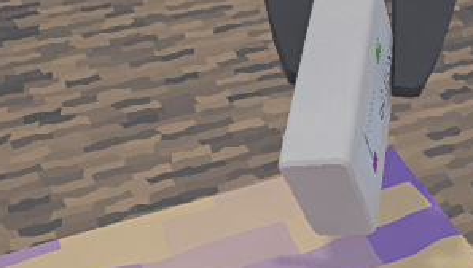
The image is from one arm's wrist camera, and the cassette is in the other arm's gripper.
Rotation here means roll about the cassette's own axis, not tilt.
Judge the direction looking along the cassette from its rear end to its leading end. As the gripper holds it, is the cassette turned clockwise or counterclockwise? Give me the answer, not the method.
clockwise

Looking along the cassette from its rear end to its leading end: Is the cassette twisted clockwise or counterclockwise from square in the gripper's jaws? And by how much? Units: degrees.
21 deg clockwise
